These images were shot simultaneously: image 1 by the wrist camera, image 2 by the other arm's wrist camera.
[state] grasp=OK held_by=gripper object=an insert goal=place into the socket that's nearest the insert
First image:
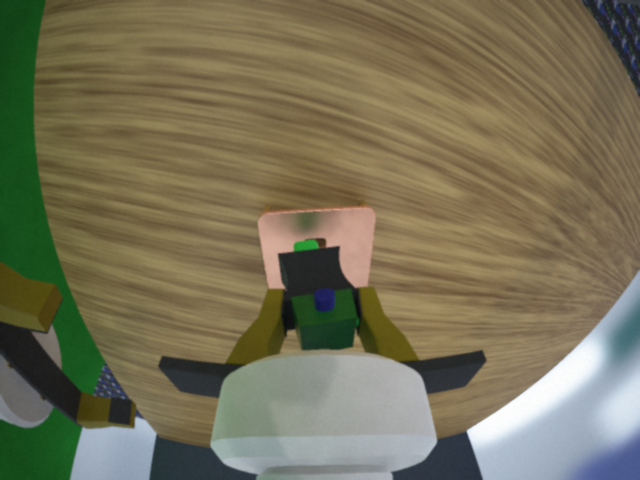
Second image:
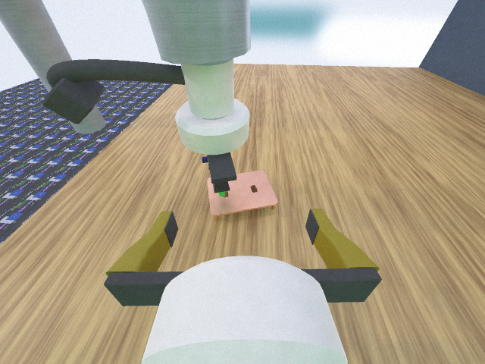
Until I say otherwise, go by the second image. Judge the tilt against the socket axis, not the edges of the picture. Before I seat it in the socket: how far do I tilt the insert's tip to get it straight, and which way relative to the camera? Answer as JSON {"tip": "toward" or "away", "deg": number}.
{"tip": "away", "deg": 6}
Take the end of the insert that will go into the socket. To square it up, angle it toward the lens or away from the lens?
Away from the lens
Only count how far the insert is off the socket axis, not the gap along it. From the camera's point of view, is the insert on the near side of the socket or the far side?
The near side.
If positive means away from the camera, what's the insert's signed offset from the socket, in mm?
-7.0 mm
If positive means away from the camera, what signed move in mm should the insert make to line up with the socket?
+7.0 mm
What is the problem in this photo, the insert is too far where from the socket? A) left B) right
A
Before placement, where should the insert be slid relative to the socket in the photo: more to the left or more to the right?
It should be slid more to the right.
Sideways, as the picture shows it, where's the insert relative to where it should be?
Too far left
